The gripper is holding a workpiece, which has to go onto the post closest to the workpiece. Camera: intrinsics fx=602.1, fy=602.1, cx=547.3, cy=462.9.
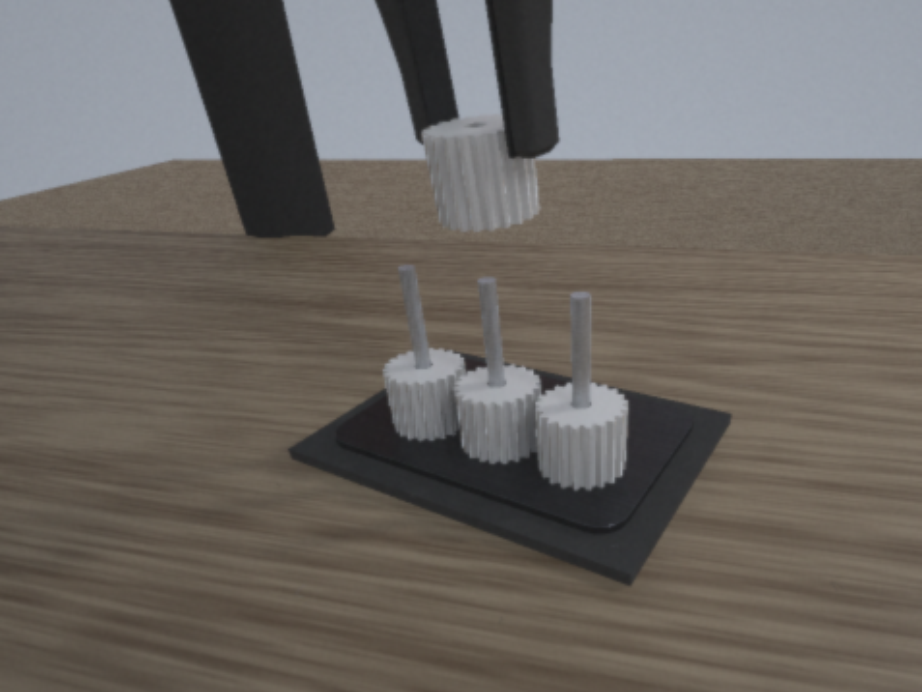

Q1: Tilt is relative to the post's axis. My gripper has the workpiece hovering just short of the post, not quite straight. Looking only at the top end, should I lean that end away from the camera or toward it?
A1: Away from the camera.
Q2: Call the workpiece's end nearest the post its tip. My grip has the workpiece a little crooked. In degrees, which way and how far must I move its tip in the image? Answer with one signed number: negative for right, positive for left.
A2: 3.6°
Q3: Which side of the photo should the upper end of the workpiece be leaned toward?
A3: The right.
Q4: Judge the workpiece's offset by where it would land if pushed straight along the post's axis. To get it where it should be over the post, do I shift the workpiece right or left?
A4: left
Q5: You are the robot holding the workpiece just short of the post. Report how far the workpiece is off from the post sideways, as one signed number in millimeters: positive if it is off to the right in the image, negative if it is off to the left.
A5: +2.6 mm
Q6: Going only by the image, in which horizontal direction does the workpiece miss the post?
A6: Rightward
